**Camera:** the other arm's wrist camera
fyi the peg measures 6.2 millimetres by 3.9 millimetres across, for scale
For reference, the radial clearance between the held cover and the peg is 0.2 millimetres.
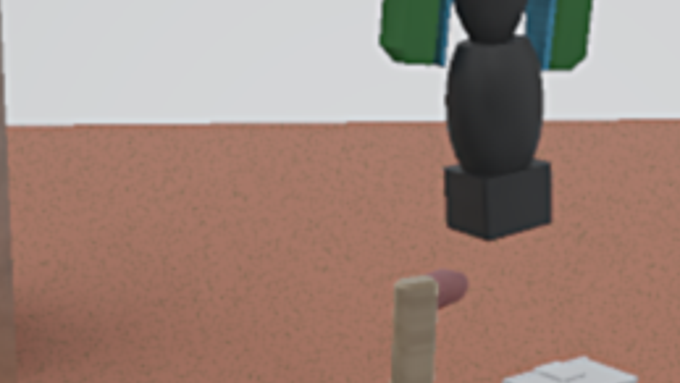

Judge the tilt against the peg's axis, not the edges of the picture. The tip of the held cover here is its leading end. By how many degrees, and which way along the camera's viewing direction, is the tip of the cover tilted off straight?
4.0° away from the camera
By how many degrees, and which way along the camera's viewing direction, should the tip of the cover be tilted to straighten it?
4.0° toward the camera
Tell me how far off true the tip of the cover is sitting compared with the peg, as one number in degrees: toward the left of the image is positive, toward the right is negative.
-5.4°
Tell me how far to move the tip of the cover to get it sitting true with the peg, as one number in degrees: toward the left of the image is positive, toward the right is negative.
5.4°
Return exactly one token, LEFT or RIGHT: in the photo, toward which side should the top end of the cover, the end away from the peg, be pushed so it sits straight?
RIGHT
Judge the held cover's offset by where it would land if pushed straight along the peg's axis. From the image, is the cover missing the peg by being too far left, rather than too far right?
No
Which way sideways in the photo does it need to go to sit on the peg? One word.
left
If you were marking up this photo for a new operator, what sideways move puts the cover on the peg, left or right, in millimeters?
Left, 10 mm
